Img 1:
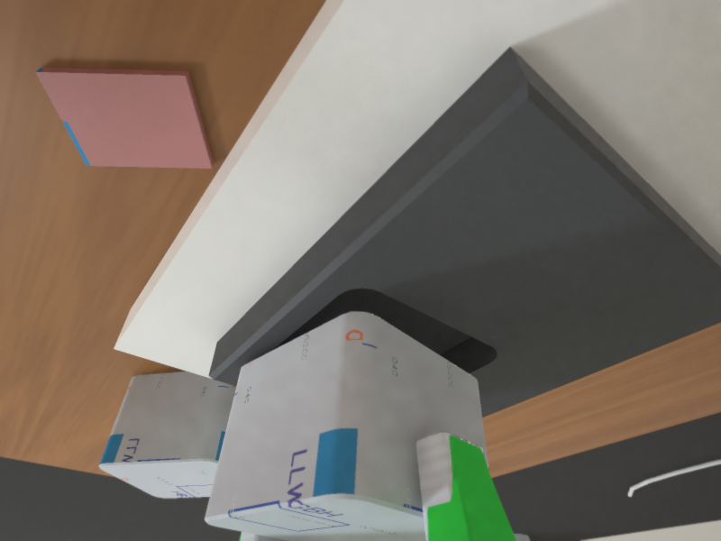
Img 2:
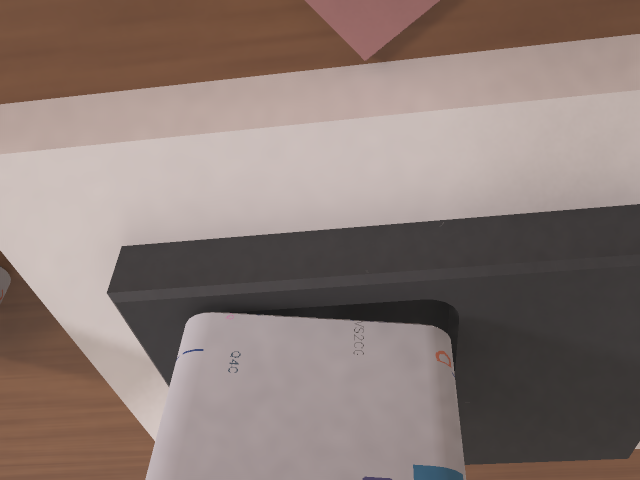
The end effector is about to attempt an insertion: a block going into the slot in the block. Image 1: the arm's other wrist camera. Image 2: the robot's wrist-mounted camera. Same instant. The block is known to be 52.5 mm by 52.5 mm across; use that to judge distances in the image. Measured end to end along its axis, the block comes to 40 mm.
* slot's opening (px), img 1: x=374, y=362
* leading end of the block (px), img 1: x=358, y=375
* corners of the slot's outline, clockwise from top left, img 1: x=248, y=369, x=356, y=280, x=508, y=354, x=385, y=414
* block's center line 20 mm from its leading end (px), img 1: x=354, y=445
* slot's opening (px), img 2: x=335, y=375
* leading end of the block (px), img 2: x=316, y=384
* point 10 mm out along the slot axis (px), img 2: x=335, y=416
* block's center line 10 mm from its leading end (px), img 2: x=313, y=426
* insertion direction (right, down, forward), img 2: [0.01, -0.74, 0.67]
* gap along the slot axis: 3.5 mm
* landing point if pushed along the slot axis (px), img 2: x=316, y=370
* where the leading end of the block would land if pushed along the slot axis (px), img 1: x=358, y=364
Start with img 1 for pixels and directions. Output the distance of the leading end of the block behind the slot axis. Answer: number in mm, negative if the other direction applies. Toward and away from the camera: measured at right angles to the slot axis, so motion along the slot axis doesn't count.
1.5
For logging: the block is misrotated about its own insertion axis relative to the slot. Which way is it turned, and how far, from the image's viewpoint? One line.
clockwise 8 degrees
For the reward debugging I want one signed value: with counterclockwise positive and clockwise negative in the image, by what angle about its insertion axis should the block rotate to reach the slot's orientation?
8°
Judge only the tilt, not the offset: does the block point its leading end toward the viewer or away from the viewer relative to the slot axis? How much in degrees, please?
toward, 1°
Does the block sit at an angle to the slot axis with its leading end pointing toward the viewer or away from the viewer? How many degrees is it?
toward, 1°
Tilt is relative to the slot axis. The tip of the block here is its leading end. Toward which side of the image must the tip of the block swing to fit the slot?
Left
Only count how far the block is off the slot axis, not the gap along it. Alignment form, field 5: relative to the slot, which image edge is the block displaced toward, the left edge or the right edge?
Left edge
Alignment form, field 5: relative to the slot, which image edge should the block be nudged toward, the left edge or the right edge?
Right edge
